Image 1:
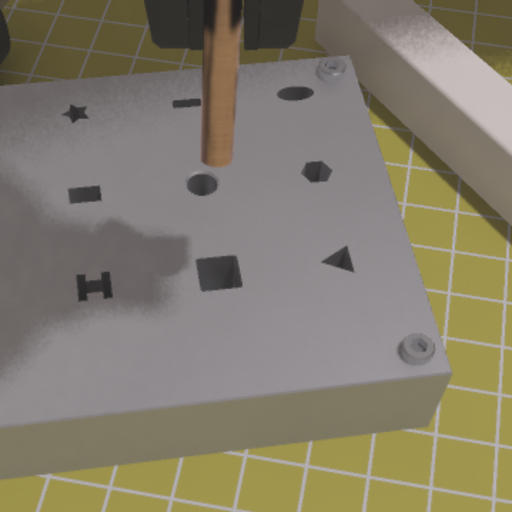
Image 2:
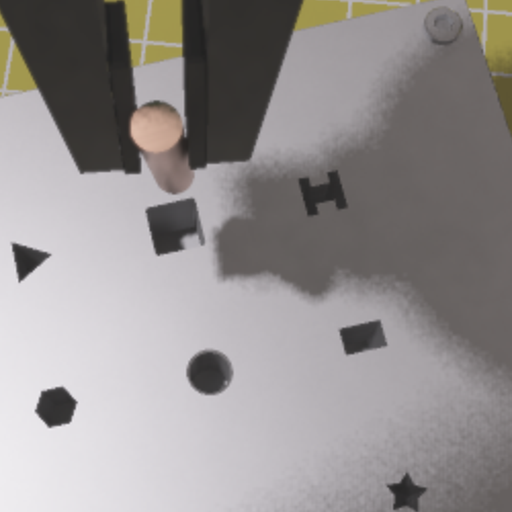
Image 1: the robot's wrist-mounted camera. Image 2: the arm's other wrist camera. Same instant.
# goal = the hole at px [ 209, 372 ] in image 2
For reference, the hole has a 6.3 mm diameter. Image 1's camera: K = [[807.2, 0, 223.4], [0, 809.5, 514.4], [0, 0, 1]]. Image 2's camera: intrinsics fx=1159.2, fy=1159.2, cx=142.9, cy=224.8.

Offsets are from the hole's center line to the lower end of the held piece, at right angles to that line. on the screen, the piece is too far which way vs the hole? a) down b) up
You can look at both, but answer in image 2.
b

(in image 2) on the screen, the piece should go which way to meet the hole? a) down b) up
a

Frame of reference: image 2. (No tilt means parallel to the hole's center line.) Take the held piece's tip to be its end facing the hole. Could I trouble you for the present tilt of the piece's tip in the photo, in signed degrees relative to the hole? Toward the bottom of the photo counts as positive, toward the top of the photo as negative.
-12°

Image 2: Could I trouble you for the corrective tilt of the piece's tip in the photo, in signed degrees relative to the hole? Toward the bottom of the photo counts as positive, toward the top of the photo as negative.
+12°

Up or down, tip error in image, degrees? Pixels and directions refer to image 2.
Up 12°

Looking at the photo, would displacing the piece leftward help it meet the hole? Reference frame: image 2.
No
